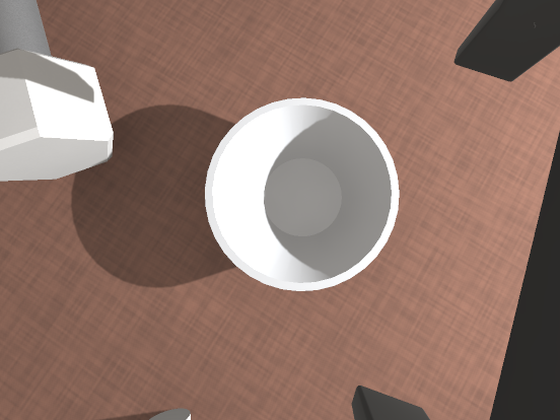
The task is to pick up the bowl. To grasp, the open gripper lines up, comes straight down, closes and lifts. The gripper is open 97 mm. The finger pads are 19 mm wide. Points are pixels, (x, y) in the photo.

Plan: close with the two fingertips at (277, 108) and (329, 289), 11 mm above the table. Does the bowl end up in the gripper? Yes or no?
Yes
